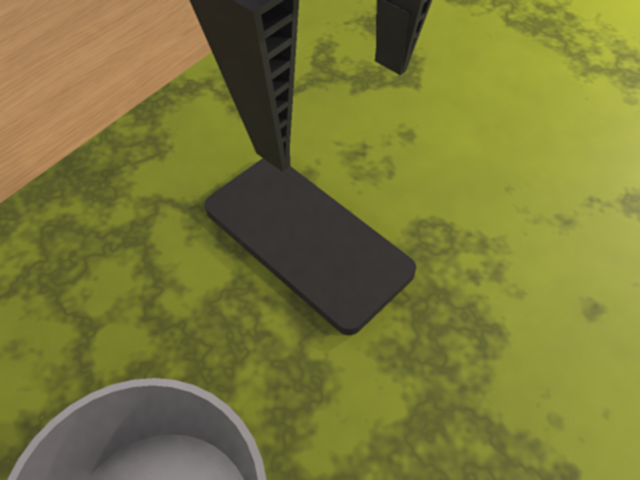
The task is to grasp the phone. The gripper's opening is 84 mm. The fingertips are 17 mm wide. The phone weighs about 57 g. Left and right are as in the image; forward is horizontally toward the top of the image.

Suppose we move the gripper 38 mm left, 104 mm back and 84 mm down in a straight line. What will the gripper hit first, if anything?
The pan
